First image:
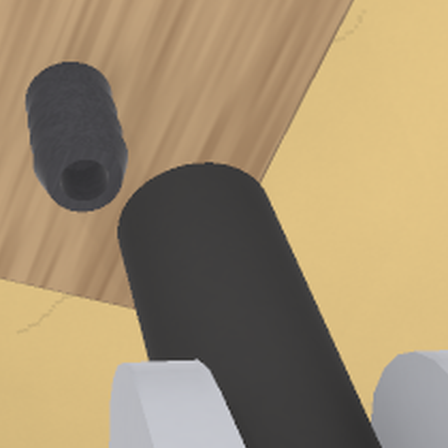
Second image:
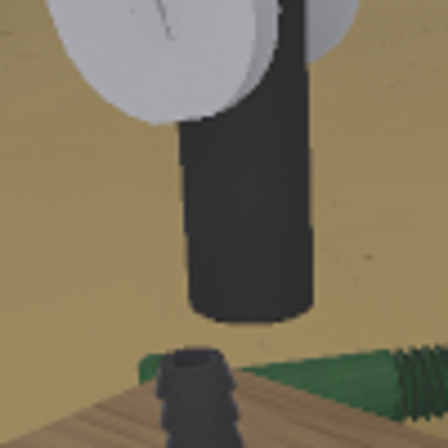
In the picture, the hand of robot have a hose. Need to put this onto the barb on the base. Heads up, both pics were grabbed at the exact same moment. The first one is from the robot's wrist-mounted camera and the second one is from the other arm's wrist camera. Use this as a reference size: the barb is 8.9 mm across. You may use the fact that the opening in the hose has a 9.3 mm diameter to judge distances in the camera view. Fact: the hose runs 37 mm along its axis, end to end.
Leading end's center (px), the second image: (252, 303)
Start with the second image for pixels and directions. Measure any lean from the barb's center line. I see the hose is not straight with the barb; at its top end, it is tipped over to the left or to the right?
It is tipped to the right.
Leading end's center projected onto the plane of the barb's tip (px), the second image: (255, 329)
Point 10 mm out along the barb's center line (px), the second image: (178, 271)
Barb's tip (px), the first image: (84, 180)
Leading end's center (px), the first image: (193, 222)
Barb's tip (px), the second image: (191, 359)
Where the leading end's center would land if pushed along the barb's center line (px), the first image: (186, 201)
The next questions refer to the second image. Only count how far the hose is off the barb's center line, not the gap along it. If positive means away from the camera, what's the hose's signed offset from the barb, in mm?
+6.4 mm
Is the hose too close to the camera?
No.
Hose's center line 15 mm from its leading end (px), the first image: (238, 350)
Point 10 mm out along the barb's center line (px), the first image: (98, 249)
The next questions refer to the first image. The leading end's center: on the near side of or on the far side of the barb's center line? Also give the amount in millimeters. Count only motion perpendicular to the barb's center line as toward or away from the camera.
5.0 mm to the far side
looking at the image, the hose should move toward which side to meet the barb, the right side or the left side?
the left side
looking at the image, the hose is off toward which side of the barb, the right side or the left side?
the right side
